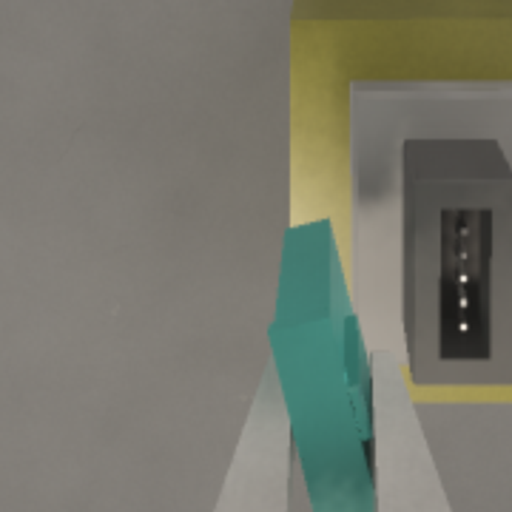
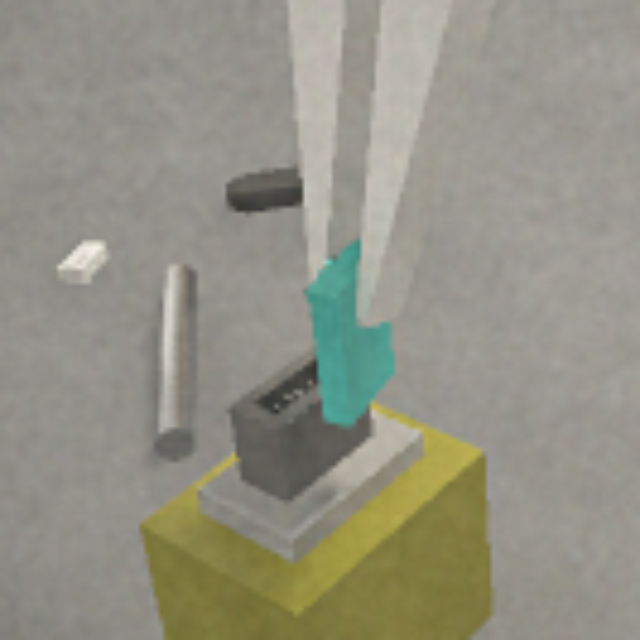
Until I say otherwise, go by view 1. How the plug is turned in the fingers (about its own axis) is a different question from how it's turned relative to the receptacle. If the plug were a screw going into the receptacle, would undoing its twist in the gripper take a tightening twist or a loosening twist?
It would take a tightening twist of 14 degrees.
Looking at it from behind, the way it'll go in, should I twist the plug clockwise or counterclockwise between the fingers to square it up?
clockwise
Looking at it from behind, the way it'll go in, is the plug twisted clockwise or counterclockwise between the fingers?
counterclockwise
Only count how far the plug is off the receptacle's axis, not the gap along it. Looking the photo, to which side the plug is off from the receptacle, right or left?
Left
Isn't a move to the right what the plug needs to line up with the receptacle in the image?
Yes
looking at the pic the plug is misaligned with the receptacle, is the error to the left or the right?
to the left
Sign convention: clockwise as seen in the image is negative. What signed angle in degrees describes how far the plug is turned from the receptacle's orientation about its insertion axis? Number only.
14
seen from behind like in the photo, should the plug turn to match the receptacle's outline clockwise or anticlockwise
clockwise
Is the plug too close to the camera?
Yes.
